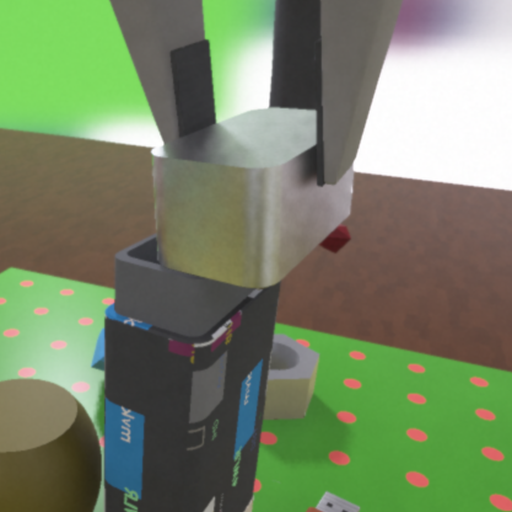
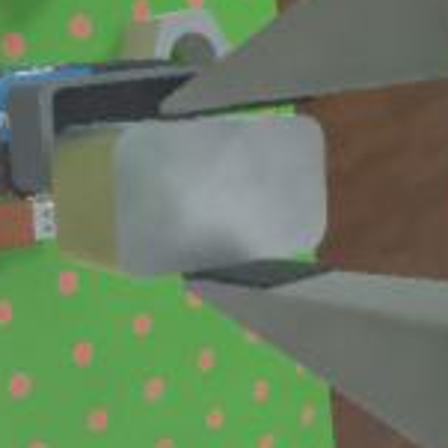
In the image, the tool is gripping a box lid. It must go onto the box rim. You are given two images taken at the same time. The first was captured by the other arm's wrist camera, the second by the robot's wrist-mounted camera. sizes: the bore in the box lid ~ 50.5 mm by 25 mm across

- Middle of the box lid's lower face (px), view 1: [260, 234]
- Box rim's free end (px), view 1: [204, 238]
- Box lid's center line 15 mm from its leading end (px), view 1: [262, 174]
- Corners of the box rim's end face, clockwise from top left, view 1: [108, 257], [206, 208], [283, 223], [202, 282]
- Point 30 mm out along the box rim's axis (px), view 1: [213, 117]
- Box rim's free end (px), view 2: [135, 127]
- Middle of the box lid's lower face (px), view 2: [160, 186]
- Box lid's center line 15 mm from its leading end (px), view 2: [200, 190]
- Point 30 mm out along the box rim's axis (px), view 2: [231, 131]
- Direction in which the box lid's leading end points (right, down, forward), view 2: [-0.43, -0.08, 0.90]
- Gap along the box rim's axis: 3.2 mm
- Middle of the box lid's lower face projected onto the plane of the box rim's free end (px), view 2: [150, 185]
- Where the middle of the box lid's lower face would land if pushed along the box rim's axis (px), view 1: [259, 246]
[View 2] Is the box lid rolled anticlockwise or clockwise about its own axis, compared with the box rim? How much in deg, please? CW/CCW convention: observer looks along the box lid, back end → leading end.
Clockwise, 4°
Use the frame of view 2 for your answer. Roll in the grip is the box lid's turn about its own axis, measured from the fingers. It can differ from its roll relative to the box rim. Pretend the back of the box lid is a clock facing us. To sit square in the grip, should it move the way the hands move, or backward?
It should move backward, 4°.
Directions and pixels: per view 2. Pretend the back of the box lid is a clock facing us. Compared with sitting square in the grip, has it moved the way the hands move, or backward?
It has moved the way the hands move, 4°.
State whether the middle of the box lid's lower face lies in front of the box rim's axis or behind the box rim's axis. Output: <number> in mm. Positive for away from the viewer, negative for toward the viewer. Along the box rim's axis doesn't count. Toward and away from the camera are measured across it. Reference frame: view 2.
+5.9
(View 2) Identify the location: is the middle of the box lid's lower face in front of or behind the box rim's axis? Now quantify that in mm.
Behind, 5.9 mm
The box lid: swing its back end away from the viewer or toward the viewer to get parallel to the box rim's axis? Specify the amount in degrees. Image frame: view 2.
Away, 6°
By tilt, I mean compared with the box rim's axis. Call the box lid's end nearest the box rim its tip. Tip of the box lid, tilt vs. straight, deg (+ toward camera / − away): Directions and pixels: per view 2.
-6°
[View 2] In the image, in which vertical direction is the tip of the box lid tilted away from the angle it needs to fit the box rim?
Down
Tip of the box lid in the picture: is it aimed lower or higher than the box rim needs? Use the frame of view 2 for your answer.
lower
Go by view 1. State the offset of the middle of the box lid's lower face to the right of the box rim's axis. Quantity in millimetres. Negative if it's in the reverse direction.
+13.7
